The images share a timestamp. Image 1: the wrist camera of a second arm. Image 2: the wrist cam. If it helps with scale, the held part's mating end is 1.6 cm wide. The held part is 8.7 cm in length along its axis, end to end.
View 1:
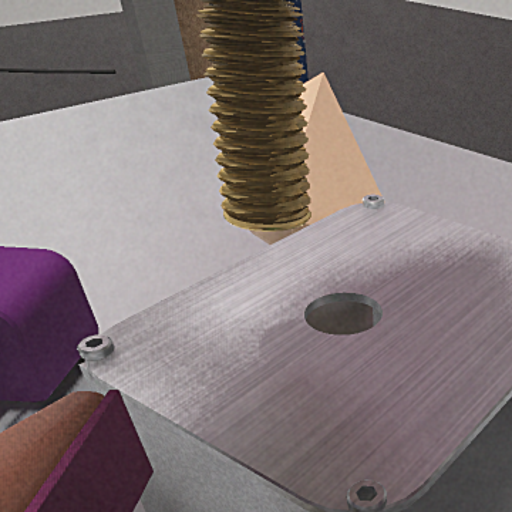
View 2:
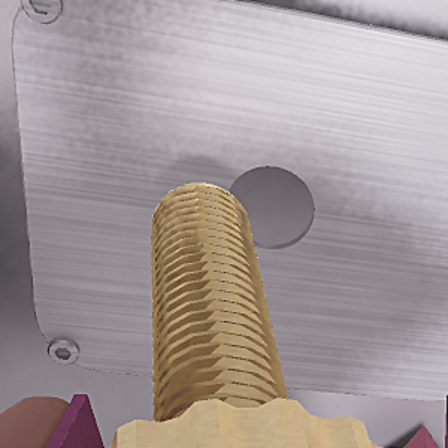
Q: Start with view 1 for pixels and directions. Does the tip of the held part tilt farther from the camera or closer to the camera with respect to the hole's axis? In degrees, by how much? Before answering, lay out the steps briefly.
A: Tip at (267, 217)
30 mm back along its center line: (251, 22)
If it were straight, that would be at (237, 23)
The difference has a component of 3.4 px farther from the camera
At about 1.34 px/mm, that's 3.4 / 1.34 = 2.5 mm
Its back end leans asin(2.5 / 30) = 5° that way, so its tip points closer to the camera
So: closer, 5 deg
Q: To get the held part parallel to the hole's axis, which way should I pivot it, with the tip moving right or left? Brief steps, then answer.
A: Tip at (267, 217)
30 mm back along its center line: (251, 22)
If it were straight, that would be at (237, 23)
The difference has a component of 13.0 px right
At about 6.83 px/mm, that's 13.0 / 6.83 = 1.9 mm
Its back end leans asin(1.9 / 30) = 4° that way, so its tip points left
So: right
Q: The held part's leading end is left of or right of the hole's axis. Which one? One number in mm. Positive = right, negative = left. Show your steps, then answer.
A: Tip at (267, 217), hole at (343, 312)
Gap along the axis ≈ 24.3 mm
Pushed straight in, it lands at (285, 328)
Its miss has a component of 60.0 px left
Scale that way ≈ 4.73 px/mm
Offset = 60.0 / 4.73 = 12.7 mm
So: -12.7
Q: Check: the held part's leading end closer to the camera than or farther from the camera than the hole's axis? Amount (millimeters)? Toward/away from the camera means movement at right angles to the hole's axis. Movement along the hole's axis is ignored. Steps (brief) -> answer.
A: View 1: tip at (267, 217), hole at (343, 312)
View 2: tip at (201, 227), hole at (270, 209)
Let g be the gap along the axis, d the offset away from view 1's camera, and s the offset to the right in view 1
s ≈ -12.7 mm
In view 1 it looks 17.8 mm out along the axis: 0.84 g + 0.53 d + 0.03 s = 17.8
In view 2 it looks 3.2 mm out along the axis: 0.4 g - 0.57 d + 0.72 s = 3.2
Solving: g = 24.5 mm, d = -4.5 mm
So: closer, 4.5 mm
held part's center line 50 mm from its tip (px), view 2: (222, 409)
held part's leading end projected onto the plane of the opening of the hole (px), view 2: (208, 170)
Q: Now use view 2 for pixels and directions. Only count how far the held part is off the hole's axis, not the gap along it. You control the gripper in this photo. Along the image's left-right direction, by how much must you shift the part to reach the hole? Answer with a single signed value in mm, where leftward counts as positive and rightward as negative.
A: -11.9 mm
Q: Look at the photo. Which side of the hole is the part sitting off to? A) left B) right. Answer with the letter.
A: A
